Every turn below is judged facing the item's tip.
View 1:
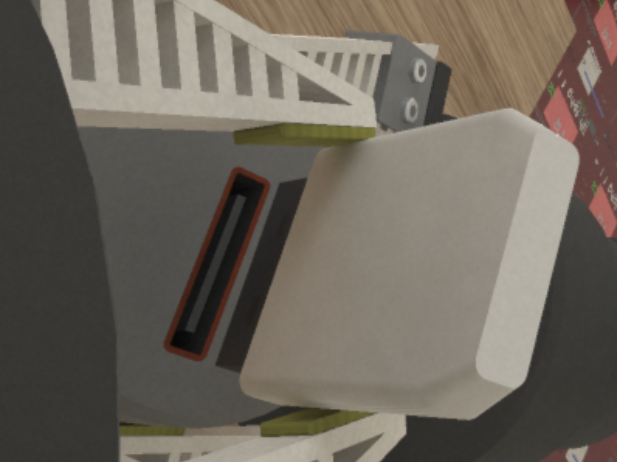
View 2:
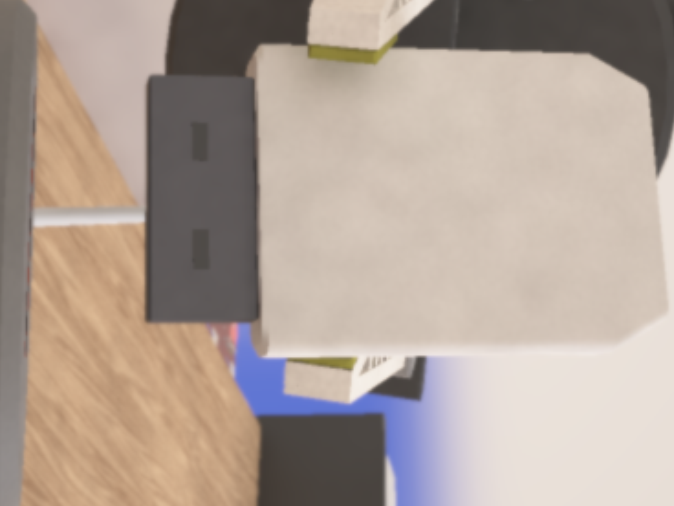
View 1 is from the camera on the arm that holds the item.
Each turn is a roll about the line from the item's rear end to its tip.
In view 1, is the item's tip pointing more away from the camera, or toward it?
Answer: Away
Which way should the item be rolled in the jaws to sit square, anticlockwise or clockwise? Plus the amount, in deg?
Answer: 26° clockwise
